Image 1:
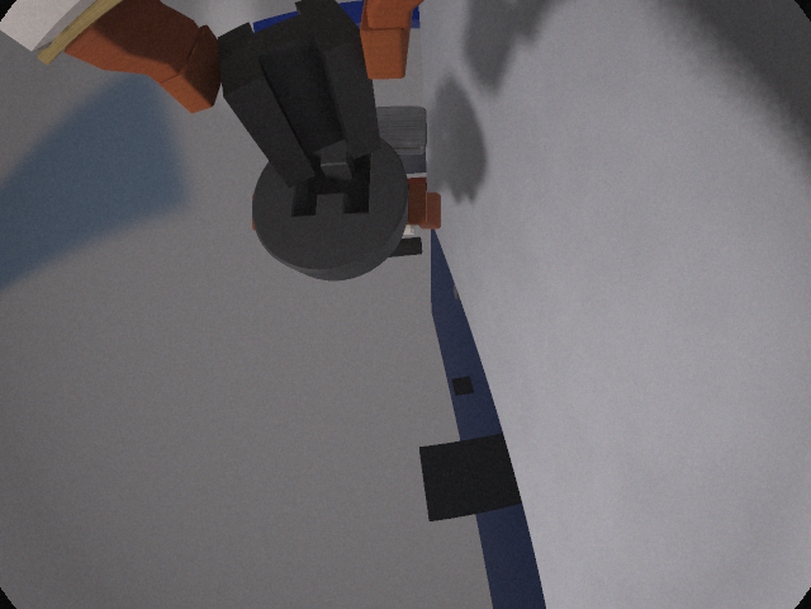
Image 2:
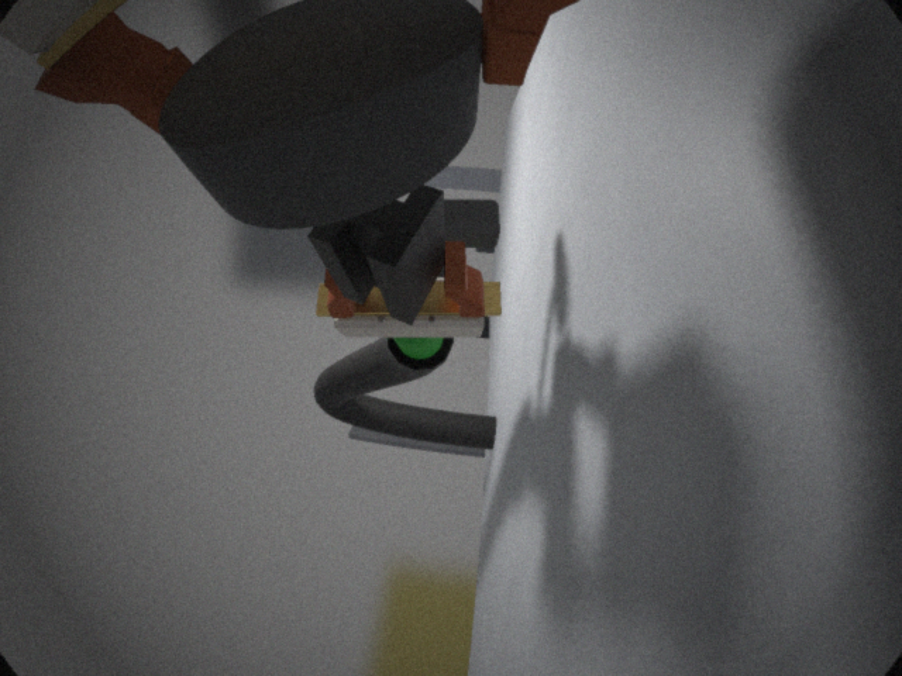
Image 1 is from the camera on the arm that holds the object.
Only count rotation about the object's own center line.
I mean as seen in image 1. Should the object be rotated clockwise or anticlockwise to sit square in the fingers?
Clockwise

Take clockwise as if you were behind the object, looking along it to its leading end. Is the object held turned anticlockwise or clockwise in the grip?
Anticlockwise
